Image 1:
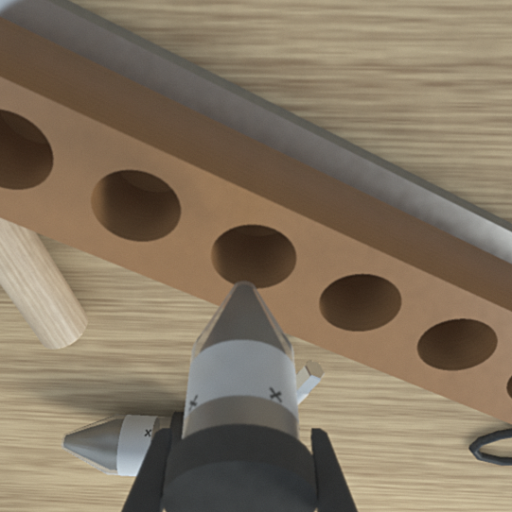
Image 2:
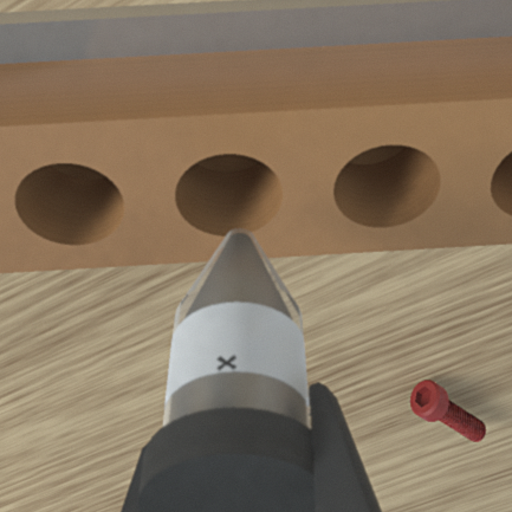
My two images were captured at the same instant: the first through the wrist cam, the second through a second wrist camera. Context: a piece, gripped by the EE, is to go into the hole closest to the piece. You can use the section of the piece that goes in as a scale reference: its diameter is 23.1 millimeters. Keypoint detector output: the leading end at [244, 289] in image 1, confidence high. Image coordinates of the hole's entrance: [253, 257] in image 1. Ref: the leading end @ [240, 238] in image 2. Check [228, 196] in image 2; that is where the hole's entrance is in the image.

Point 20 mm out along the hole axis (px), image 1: [249, 312]
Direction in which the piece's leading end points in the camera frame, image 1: [0.00, -0.55, 0.84]
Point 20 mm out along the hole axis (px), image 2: [230, 263]
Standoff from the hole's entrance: 13.1 mm
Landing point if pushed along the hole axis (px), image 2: [238, 196]
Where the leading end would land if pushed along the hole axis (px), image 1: [246, 254]
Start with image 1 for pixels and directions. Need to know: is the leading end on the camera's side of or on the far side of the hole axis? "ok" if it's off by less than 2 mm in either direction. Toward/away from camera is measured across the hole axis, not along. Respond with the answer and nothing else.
ok
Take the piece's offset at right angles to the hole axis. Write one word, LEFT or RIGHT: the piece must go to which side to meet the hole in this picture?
RIGHT
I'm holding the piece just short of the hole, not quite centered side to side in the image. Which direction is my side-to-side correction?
Rightward.
